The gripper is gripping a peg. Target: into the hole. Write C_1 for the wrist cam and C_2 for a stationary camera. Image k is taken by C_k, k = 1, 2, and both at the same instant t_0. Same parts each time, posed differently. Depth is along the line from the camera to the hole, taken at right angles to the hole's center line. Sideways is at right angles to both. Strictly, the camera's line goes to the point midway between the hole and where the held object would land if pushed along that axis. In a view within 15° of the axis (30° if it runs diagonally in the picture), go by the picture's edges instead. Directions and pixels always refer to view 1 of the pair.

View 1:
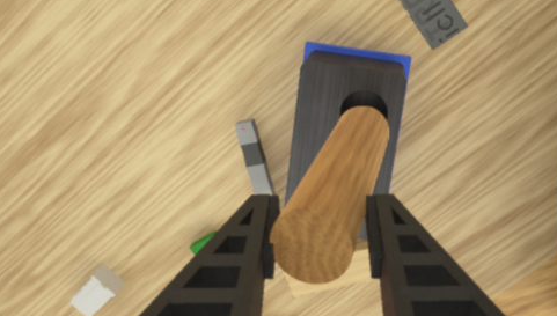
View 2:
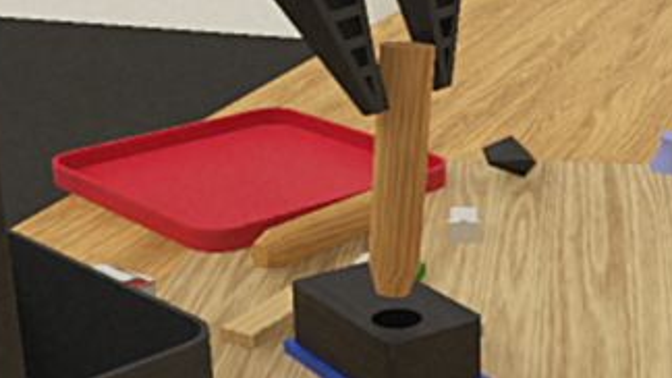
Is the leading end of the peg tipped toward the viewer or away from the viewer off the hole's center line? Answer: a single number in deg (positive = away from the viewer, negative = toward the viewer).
-2
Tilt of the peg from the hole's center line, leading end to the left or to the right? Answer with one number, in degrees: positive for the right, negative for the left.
7
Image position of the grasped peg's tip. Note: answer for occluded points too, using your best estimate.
(367, 121)
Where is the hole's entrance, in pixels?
(363, 113)
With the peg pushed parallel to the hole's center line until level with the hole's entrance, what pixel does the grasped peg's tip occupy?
(368, 113)

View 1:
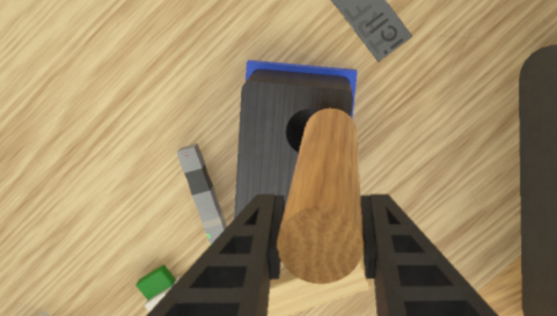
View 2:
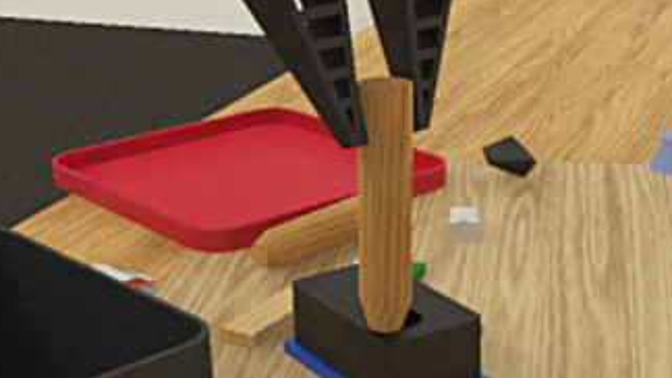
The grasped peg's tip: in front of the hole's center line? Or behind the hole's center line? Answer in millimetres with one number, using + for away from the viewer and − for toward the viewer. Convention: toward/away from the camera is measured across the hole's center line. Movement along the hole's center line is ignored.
-4.3
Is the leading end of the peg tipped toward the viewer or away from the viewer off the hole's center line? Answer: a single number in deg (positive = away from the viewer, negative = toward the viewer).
-1
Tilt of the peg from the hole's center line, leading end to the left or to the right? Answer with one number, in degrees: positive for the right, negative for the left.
2
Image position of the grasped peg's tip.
(331, 124)
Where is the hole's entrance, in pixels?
(310, 132)
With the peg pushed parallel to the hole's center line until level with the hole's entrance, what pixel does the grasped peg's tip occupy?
(331, 123)

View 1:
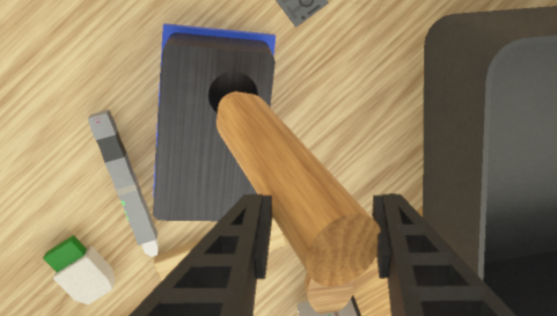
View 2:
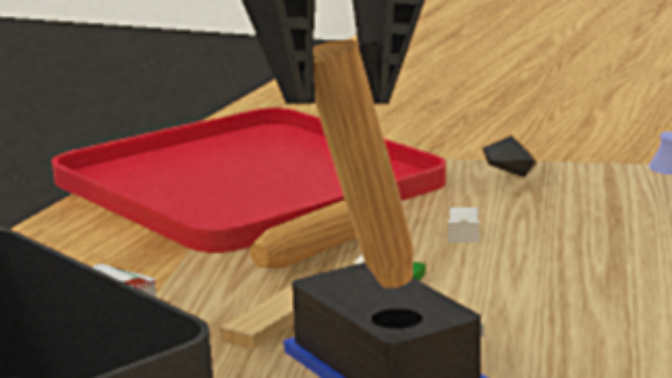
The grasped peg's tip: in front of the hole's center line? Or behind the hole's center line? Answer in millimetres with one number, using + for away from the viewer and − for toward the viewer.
-0.1
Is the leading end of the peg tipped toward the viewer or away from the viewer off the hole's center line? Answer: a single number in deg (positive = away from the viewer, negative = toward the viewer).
-6
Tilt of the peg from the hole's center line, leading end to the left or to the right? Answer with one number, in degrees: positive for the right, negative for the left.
-14
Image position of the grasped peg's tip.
(234, 107)
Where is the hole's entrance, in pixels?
(233, 95)
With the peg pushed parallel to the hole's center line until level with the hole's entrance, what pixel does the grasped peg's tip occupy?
(233, 95)

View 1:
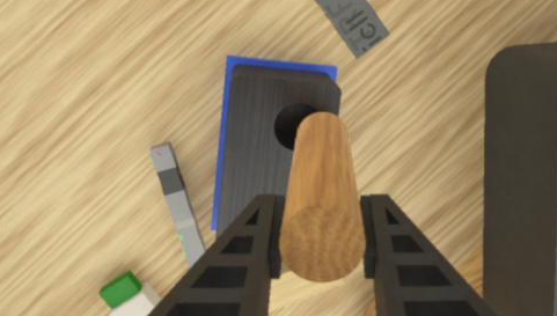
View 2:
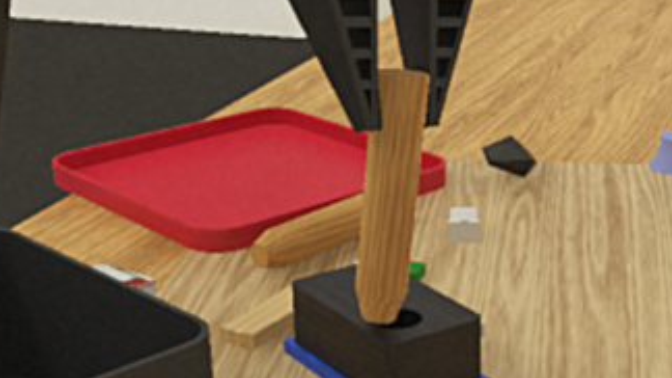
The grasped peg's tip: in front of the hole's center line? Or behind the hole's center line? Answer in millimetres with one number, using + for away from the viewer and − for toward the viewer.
3.6
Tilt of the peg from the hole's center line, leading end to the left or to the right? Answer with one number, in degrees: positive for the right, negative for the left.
8
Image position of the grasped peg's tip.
(322, 128)
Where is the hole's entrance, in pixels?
(298, 127)
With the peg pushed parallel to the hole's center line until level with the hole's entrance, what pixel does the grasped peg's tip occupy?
(321, 126)

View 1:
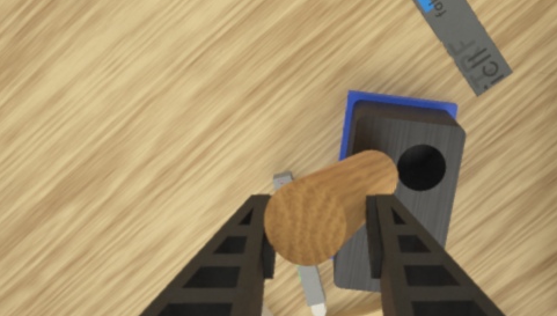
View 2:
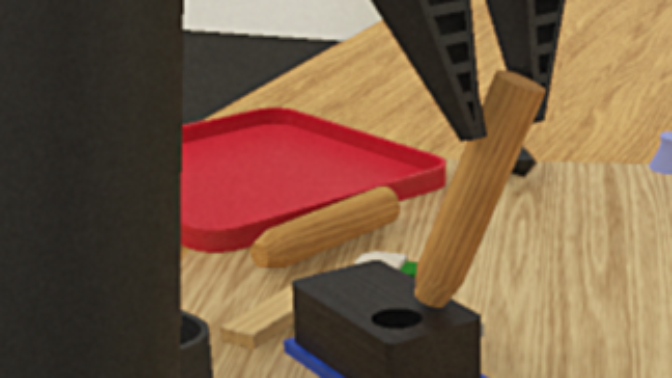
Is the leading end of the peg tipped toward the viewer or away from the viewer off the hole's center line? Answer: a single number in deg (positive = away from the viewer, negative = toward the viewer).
19
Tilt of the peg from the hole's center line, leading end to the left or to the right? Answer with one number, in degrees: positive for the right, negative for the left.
10
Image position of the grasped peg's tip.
(377, 172)
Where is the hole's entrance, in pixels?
(421, 168)
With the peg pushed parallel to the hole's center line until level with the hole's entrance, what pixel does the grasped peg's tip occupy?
(377, 170)
